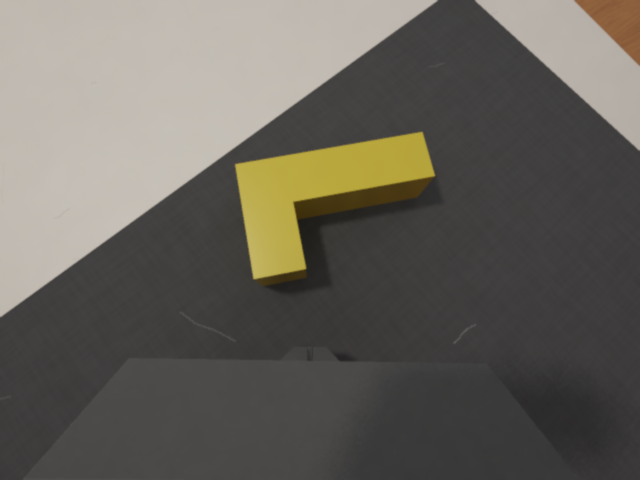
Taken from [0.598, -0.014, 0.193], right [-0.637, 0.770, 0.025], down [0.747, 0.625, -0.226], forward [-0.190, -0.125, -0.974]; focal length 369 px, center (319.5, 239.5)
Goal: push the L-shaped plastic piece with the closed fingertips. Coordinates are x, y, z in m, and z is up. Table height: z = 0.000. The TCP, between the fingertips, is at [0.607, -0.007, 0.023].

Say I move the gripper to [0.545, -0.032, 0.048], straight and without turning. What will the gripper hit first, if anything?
Nothing
